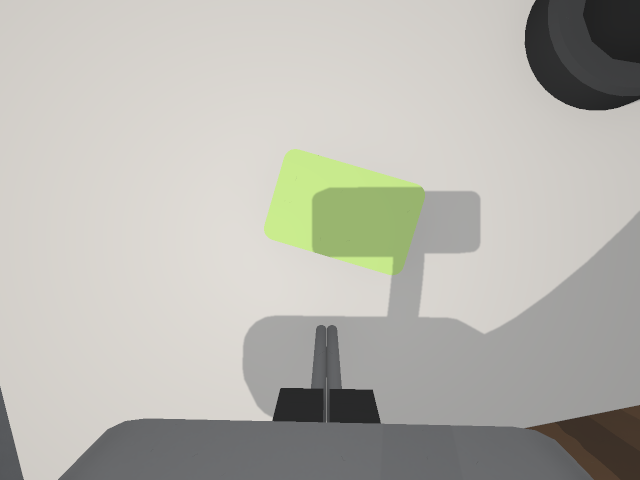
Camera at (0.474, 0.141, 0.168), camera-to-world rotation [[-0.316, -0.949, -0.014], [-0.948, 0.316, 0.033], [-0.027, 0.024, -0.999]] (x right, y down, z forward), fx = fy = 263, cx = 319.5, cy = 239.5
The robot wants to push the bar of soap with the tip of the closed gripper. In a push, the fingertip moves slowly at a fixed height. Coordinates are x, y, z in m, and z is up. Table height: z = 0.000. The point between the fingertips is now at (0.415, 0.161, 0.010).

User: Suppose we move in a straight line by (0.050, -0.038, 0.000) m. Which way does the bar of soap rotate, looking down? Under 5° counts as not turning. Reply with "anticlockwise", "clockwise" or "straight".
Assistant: anticlockwise

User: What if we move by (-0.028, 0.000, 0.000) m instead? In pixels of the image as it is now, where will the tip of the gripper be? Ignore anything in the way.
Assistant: (341, 379)
